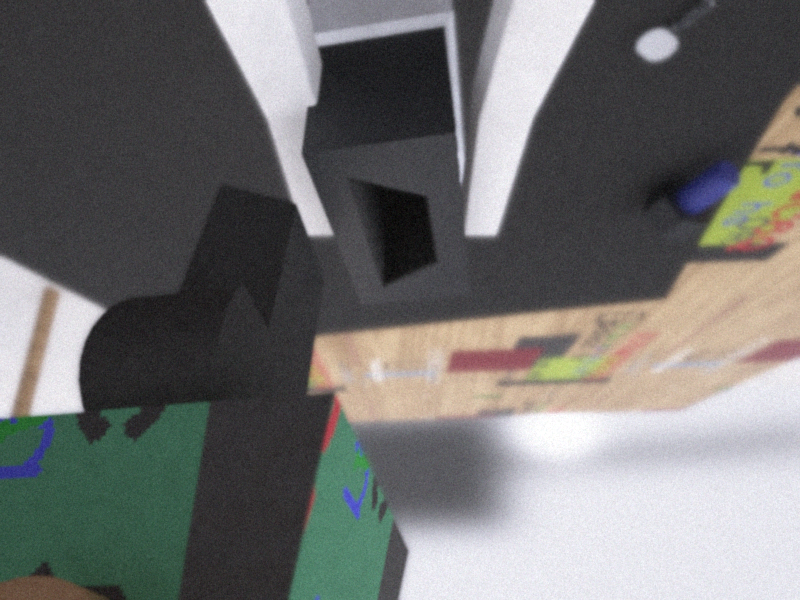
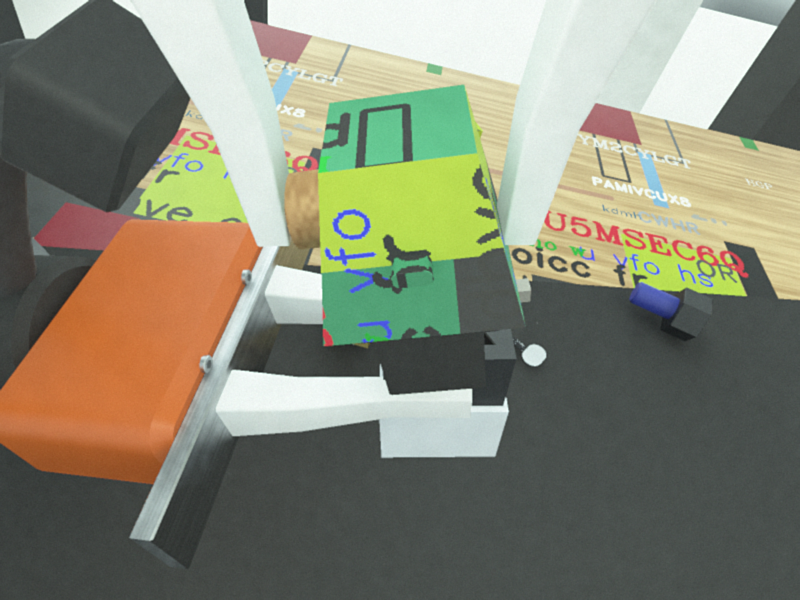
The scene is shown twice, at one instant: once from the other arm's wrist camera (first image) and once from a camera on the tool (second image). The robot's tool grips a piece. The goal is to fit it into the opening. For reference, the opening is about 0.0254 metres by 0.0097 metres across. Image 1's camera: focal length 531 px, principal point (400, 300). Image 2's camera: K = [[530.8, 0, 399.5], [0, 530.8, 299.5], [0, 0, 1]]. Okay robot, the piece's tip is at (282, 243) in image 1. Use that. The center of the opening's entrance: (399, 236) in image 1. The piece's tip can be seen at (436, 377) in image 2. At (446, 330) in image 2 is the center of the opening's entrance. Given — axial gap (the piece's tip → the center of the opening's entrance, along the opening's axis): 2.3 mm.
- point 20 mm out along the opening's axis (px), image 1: (402, 350)
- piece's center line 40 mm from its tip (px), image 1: (220, 515)
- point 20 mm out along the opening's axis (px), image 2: (452, 281)
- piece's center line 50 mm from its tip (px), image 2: (412, 230)
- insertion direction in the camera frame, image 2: [0.00, 0.67, 0.75]
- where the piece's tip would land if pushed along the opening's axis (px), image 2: (436, 382)
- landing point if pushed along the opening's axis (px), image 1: (284, 232)
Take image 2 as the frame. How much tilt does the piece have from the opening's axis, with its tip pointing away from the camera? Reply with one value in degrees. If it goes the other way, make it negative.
1
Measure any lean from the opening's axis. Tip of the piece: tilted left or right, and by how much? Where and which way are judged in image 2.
Right by 8°
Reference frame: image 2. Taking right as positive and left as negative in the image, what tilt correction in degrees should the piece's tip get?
-8°
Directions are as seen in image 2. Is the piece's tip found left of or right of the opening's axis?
left
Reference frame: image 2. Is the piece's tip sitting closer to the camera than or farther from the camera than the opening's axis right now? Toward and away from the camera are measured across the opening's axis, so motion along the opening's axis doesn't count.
closer
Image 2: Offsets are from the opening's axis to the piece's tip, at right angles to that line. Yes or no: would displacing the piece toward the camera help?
No
